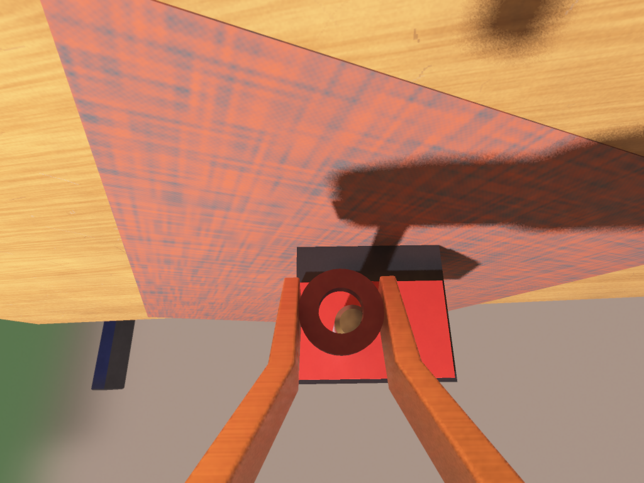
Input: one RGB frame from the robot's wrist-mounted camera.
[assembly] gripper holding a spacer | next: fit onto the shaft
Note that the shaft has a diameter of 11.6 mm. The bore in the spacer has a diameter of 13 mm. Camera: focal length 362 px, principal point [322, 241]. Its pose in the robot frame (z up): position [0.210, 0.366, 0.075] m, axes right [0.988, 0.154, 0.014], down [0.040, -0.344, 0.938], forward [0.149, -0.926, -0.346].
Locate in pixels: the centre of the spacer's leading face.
[340, 312]
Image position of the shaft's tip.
[353, 322]
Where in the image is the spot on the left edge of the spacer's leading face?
[299, 312]
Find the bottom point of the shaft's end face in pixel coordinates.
[353, 336]
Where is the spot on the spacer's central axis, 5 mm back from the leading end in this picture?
[341, 310]
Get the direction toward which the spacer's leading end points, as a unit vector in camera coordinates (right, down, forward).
[0.01, 0.35, 0.94]
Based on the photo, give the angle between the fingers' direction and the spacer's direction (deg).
61.3 degrees
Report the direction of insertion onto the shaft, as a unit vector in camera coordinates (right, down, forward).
[0.00, 0.35, 0.94]
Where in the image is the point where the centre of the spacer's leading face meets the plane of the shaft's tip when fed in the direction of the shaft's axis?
[339, 316]
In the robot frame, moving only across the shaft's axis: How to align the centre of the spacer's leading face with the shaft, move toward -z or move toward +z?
+z
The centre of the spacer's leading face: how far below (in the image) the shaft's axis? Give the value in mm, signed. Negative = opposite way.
-1.7
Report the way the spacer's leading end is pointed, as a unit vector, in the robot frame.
[0.16, -0.99, 0.00]
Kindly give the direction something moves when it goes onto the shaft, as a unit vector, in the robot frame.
[0.16, -0.99, 0.00]
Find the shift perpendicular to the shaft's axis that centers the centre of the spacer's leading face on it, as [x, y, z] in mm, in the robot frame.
[4.2, 0.7, 1.8]
